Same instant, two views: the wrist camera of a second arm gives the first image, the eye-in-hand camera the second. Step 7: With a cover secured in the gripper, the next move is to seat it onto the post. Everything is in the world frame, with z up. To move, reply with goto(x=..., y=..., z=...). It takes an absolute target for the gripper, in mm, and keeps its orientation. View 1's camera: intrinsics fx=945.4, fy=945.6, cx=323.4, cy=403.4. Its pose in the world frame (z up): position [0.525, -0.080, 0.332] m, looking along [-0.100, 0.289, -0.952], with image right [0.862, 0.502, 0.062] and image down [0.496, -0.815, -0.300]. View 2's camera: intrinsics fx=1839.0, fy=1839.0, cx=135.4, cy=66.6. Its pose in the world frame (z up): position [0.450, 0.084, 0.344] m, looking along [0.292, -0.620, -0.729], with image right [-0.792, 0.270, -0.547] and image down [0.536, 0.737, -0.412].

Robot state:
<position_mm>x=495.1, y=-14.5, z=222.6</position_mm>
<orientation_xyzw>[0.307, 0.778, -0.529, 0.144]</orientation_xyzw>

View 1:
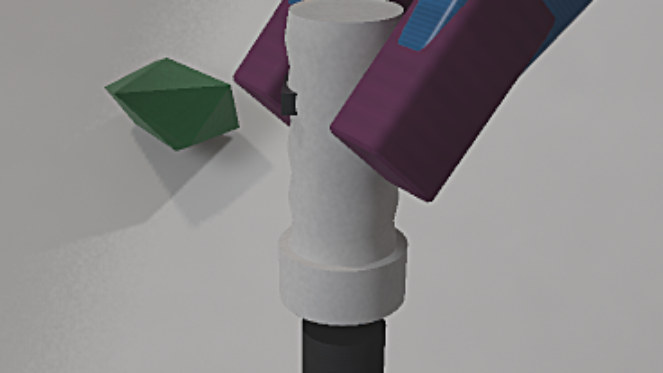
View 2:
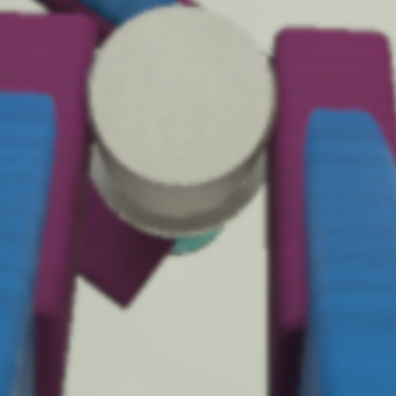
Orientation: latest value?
[0.307, 0.778, -0.529, 0.144]
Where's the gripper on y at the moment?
-14.5 mm
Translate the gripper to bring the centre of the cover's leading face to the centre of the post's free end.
goto(x=497.0, y=-16.8, z=218.5)
